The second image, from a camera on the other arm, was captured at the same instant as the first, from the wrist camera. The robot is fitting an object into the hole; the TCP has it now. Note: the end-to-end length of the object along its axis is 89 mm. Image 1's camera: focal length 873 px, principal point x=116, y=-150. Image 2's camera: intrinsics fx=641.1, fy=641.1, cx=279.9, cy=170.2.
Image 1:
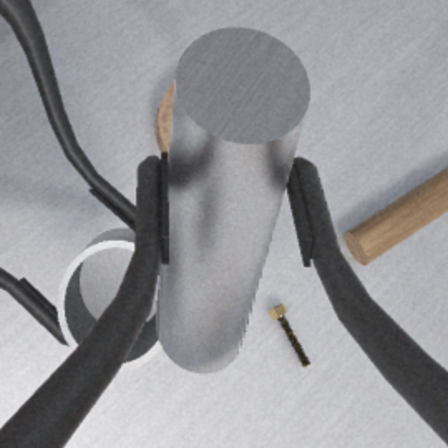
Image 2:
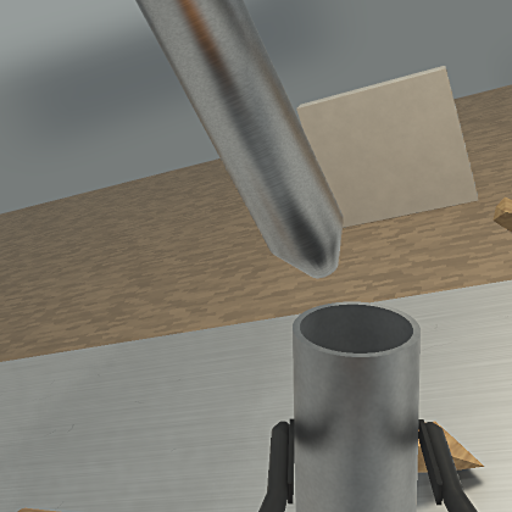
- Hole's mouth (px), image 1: x=116, y=304
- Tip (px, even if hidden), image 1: x=196, y=343
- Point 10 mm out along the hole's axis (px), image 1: x=113, y=312
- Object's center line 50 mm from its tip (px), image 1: x=217, y=225
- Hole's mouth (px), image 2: x=355, y=326
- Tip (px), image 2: x=323, y=267
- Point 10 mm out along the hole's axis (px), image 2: x=356, y=275
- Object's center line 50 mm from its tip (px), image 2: x=215, y=51
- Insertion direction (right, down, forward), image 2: [0.02, 0.98, 0.19]
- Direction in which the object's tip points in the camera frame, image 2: [0.40, 0.82, 0.41]
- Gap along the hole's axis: 5.8 mm
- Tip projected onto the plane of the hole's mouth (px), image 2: x=323, y=294
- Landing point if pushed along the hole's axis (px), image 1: x=195, y=337
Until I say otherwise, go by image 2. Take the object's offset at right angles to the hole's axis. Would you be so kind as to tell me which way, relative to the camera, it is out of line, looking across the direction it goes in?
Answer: Away from the camera
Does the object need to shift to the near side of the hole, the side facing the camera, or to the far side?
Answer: near
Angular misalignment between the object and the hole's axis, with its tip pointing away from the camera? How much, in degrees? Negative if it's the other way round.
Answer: 18
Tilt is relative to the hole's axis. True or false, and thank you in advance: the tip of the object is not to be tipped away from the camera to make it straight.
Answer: True
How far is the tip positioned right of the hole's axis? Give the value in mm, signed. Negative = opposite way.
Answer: -6.2
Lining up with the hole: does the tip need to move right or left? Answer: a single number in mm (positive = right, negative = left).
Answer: 6.2
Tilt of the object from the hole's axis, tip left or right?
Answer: Right
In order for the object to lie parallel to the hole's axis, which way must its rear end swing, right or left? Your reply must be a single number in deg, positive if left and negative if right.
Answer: -21
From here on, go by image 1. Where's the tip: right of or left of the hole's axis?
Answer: Right
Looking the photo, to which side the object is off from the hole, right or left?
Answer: Right
